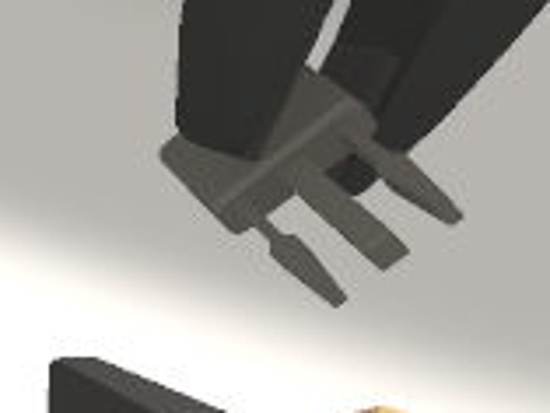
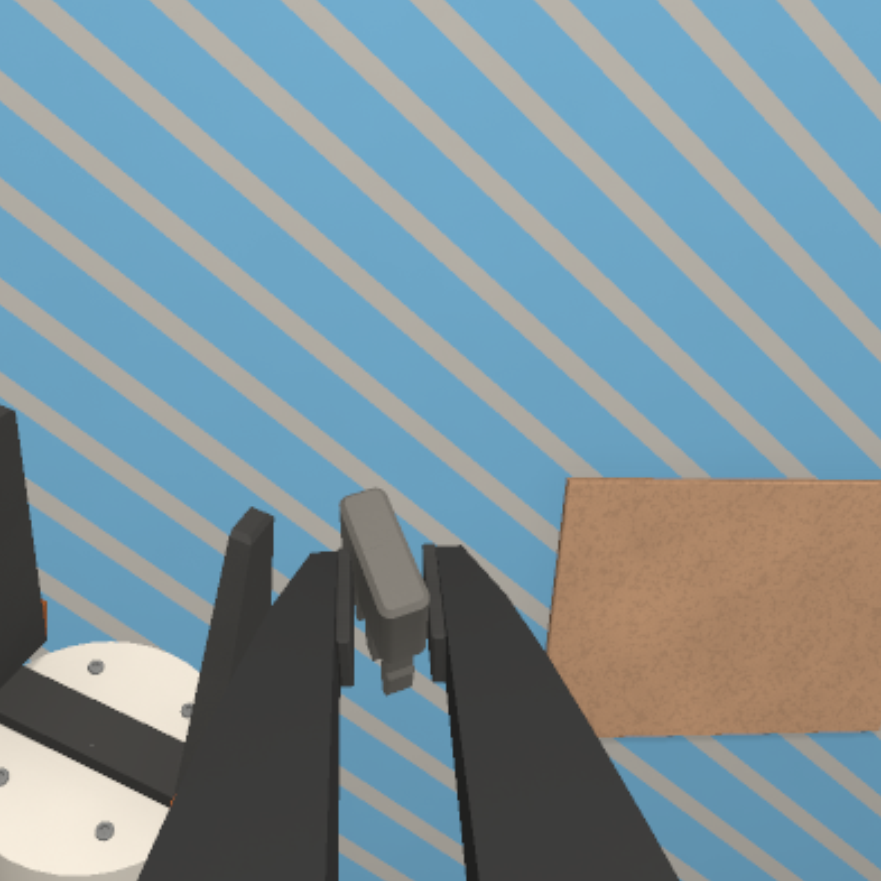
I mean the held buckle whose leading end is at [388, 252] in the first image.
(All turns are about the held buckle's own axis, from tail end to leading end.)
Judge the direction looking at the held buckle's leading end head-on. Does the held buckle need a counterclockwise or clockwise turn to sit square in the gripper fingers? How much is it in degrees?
counterclockwise, 17°
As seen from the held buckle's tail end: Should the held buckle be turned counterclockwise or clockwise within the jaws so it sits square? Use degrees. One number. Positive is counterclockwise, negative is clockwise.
-17
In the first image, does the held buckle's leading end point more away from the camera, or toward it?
toward
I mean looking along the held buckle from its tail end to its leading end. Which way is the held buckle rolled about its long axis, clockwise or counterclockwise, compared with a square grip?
counterclockwise
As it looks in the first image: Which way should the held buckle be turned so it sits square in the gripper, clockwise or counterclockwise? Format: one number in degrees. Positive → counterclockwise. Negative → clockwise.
17
